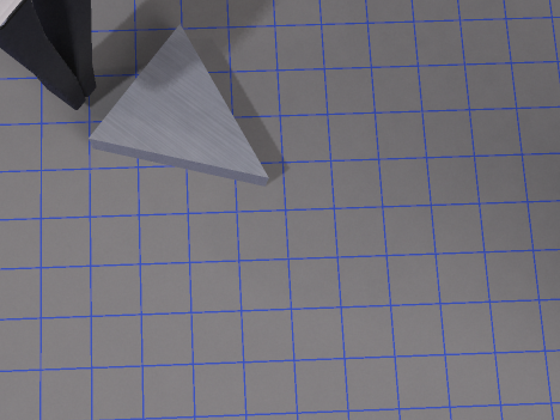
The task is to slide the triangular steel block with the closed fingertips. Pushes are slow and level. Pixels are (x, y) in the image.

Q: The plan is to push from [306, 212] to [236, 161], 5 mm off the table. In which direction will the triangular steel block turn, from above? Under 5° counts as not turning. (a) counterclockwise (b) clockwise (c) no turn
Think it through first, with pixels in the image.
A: In the image, it goes mostly left.
The center of mass is at [179, 118].
The push's line passes through the center of mass.
Pushing left, through the center of mass, slides it with almost no turn.
Answer: c
